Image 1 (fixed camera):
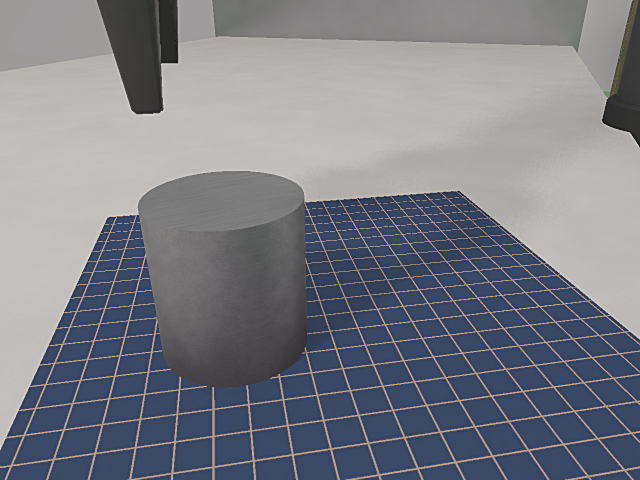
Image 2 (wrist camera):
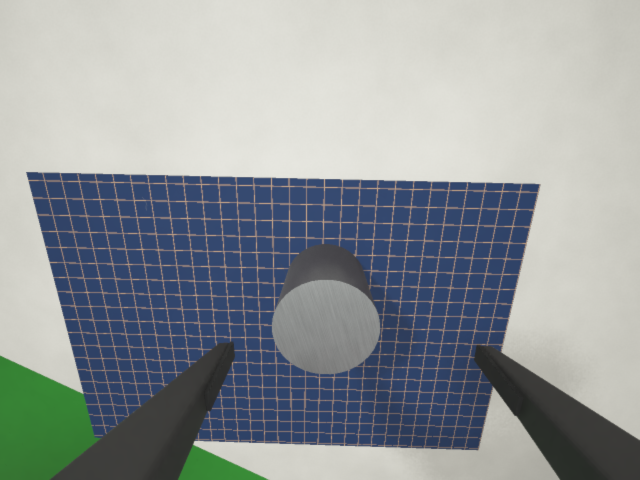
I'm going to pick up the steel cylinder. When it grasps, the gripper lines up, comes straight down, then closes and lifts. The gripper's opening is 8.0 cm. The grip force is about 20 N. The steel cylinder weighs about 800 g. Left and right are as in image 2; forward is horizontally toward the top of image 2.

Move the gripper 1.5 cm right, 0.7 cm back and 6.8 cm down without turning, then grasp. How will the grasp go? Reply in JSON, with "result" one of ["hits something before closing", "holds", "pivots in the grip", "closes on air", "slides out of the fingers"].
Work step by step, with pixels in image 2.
Open fingertips: (297, 282) and (438, 283)
Their height above the table: 1.8 cm
Way in: a finger hits the steel cylinder at (289, 308).
Answer: {"result": "hits something before closing"}

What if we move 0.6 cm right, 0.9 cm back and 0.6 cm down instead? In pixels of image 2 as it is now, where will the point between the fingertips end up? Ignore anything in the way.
(368, 362)

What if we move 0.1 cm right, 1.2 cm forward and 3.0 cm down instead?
(351, 279)

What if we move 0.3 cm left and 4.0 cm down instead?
(339, 295)

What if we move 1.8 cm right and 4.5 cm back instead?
(397, 452)

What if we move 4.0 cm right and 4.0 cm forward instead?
(494, 237)

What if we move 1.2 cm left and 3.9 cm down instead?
(320, 295)
